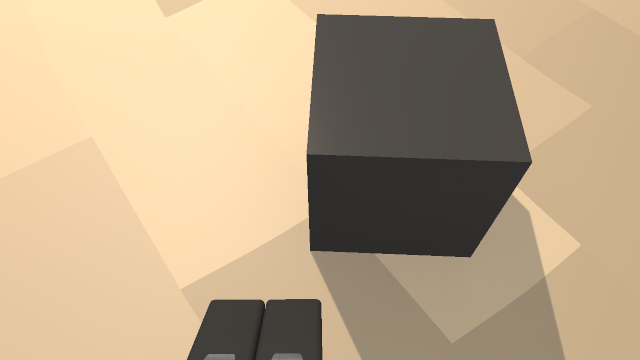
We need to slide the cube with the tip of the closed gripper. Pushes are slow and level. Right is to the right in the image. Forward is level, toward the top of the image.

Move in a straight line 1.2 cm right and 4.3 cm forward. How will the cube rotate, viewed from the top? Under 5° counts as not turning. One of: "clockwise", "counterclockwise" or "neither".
clockwise

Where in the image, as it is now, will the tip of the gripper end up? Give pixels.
(328, 142)

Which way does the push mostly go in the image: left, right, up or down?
up
